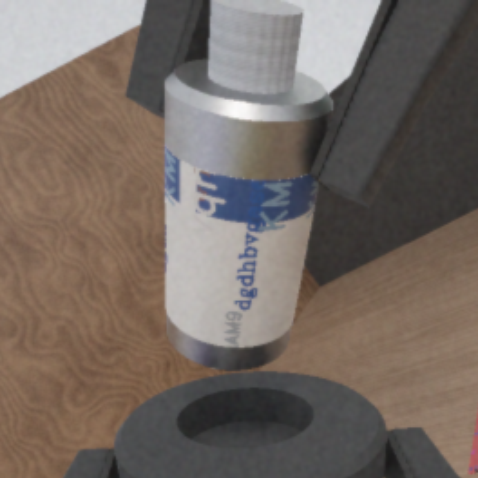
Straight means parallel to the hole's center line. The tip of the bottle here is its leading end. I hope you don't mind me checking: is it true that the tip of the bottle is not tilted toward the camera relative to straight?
Yes
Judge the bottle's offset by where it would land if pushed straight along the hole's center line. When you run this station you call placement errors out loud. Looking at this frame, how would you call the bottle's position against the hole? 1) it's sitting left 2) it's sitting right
1
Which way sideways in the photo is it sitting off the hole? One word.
left
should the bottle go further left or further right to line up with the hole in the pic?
further right
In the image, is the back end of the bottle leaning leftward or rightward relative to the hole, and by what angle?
Rightward, 8.1°
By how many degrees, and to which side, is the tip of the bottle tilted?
8.1° to the left
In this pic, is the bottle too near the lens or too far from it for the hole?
Too far
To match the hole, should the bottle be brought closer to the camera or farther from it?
Closer
